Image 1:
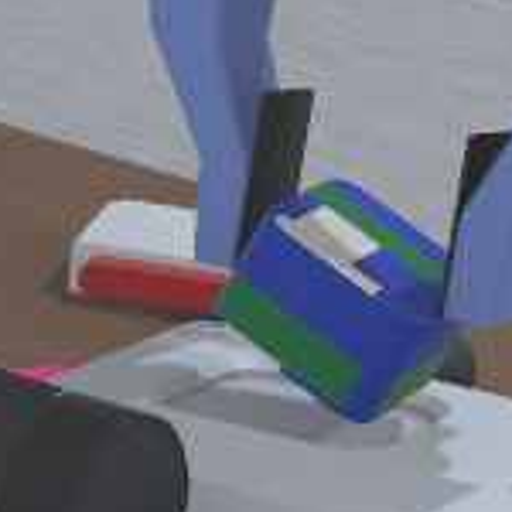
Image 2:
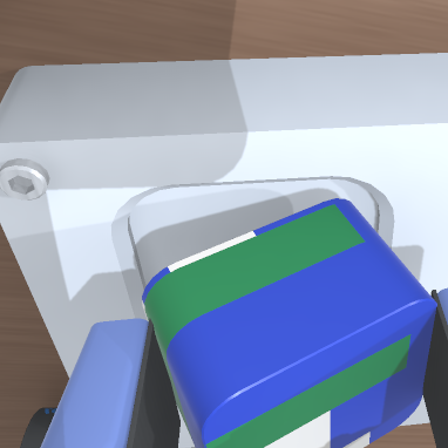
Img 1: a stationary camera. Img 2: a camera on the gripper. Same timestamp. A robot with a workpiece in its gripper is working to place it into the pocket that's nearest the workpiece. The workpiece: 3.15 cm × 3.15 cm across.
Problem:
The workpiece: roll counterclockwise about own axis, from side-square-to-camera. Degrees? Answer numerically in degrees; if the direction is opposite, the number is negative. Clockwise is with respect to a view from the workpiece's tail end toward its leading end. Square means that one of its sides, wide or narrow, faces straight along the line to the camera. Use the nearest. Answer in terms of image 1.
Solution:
-13
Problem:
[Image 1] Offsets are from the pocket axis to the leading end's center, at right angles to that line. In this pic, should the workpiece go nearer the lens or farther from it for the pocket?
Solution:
Nearer
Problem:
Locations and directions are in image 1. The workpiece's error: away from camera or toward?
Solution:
Away from the camera.
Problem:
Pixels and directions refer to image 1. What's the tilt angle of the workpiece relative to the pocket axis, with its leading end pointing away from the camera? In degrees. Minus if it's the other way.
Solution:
12
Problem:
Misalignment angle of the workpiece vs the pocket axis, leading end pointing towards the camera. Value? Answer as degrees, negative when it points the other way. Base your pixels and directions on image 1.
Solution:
-12
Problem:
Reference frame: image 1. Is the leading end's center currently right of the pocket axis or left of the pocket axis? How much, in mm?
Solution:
right, 1.8 mm
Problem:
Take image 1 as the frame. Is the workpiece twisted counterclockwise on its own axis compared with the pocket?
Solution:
yes
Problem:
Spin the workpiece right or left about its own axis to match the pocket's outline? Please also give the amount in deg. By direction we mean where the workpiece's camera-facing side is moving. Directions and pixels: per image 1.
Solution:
left, 2°
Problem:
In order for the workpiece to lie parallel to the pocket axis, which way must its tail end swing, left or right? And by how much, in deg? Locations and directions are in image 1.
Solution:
left, 22°
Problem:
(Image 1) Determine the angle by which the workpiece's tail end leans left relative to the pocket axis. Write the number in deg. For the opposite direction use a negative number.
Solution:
-22
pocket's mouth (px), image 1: [301, 400]
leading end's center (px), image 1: [319, 349]
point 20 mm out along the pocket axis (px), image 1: [317, 279]
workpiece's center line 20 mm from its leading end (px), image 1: [379, 250]
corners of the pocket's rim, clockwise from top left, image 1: [143, 397], [247, 353], [455, 403], [360, 451]
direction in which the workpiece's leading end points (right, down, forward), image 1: [-0.47, 0.77, 0.42]
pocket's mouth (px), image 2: [261, 278]
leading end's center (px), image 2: [262, 302]
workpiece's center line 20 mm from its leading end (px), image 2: [330, 413]
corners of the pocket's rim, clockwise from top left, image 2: [115, 198], [385, 183], [371, 338], [158, 357]
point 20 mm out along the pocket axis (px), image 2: [263, 391]
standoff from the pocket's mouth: 7.9 mm
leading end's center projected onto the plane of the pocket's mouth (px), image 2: [261, 261]
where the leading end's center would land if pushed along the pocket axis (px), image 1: [313, 396]
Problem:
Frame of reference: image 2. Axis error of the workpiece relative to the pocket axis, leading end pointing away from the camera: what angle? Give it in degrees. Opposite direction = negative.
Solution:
-1
